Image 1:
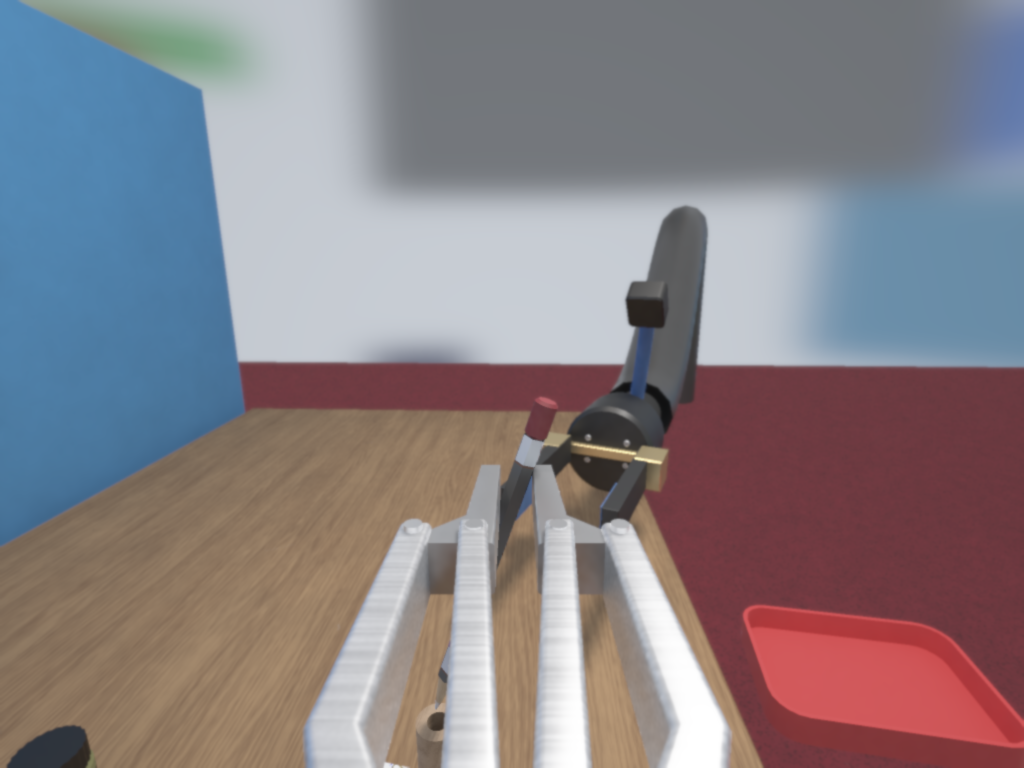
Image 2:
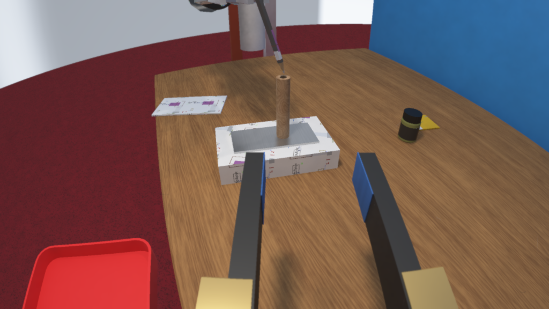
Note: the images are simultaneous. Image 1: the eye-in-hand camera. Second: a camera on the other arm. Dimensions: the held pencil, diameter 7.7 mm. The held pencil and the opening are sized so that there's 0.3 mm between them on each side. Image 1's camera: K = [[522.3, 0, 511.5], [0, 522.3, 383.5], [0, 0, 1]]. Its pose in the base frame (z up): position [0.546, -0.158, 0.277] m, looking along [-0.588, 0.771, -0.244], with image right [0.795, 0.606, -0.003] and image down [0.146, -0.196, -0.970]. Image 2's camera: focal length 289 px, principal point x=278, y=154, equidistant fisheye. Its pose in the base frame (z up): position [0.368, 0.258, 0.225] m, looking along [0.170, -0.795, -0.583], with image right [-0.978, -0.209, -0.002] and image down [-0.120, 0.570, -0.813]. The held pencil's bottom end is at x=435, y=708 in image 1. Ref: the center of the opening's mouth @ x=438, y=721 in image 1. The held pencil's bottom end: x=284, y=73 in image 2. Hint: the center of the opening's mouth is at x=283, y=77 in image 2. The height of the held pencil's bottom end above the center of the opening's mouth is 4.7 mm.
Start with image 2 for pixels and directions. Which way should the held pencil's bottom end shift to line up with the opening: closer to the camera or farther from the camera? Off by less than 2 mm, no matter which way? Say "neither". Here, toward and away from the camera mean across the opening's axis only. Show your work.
Image 2: bottom at x=284, y=73, opening at x=283, y=77
Image 1: bottom at x=435, y=708, opening at x=438, y=721
Let g be the gap along the axis, d the offset away from image 2's camera, and s the offset to the right in image 2
s ≈ 1.1 mm
In image 2 it looks 4.3 mm out along the axis: 0.94 g + 0.35 d = 4.3
In image 1 it looks 4.0 mm out along the axis: 0.69 g - 0.58 d + 0.43 s = 4.0
Solving: g = 4.7 mm, d = -0.4 mm
Answer: neither
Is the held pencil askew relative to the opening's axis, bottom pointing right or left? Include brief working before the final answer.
Bottom at x=284, y=73
50 mm back along its center line: x=270, y=34
If it were straight, that would be at x=284, y=30
The difference has a component of 13.5 px left
At about 0.94 px/mm, that's 13.5 / 0.94 = 14.4 mm
Its top leans asin(14.4 / 50) = 17° that way, so its bottom points right
Answer: right
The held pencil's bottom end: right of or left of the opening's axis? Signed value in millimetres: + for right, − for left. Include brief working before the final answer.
Bottom at x=284, y=73, opening at x=283, y=77
Gap along the axis ≈ 4.7 mm
Pushed straight in, it lands at x=284, y=77
Its miss has a component of 0.9 px right
Scale that way ≈ 0.87 px/mm
Offset = 0.9 / 0.87 = 1.0 mm
Answer: 1.0
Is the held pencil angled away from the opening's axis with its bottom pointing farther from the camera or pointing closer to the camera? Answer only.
farther
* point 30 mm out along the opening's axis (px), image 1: x=434, y=652
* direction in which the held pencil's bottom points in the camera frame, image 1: [-0.32, 0.92, 0.23]
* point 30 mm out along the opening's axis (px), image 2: x=283, y=52
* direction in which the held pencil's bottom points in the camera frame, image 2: [0.29, 0.69, 0.66]
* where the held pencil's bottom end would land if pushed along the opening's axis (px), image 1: x=436, y=719
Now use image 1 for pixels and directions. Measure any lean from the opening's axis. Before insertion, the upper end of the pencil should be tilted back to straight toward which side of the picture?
Left
